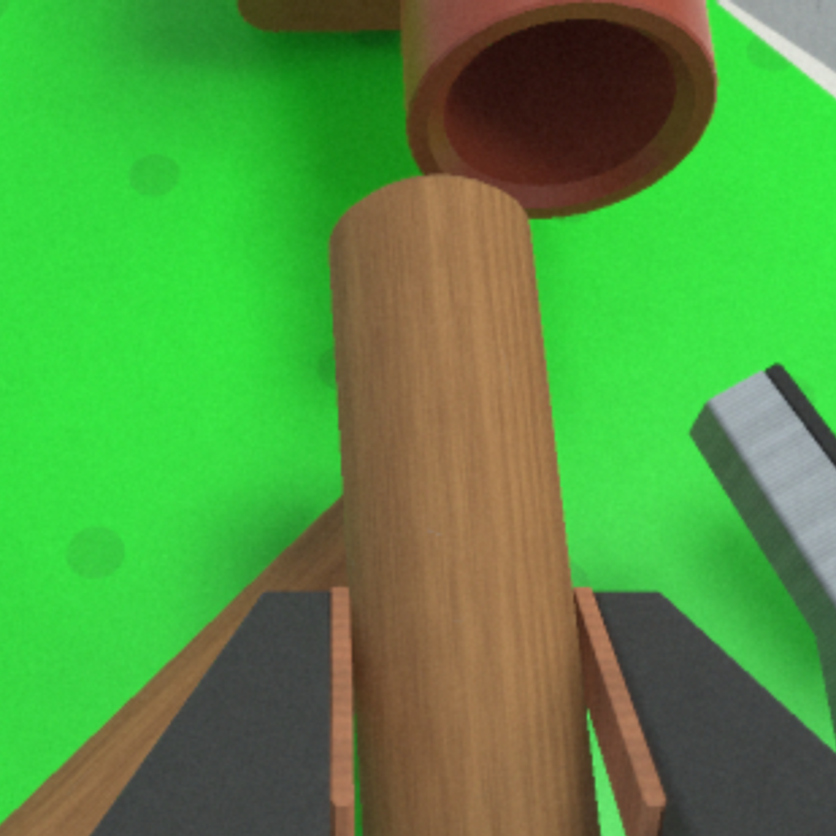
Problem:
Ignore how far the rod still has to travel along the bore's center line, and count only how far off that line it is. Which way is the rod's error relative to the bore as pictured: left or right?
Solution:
Left
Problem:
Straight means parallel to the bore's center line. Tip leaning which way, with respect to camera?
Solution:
Toward the camera.
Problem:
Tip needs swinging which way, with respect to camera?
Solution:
Away from the camera.
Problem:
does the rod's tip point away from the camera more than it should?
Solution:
no
